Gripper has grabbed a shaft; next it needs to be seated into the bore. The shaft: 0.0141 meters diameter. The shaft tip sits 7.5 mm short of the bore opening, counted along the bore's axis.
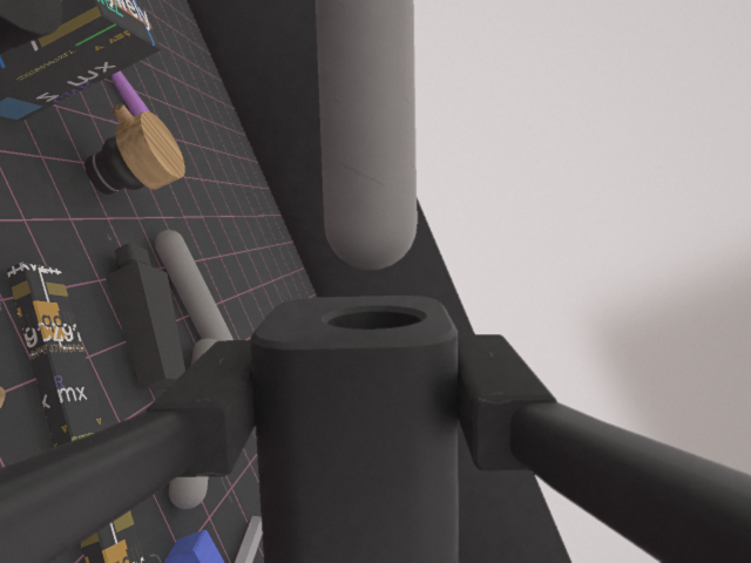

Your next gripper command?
It's lined up and straight, so push it straight in.
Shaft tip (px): [371, 268]
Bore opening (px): [374, 316]
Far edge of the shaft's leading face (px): [371, 267]
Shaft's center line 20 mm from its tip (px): [368, 135]
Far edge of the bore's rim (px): [373, 306]
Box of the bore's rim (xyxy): [326, 306, 421, 327]
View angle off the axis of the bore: 77°
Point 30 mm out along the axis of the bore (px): [368, 118]
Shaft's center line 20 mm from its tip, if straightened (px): [368, 135]
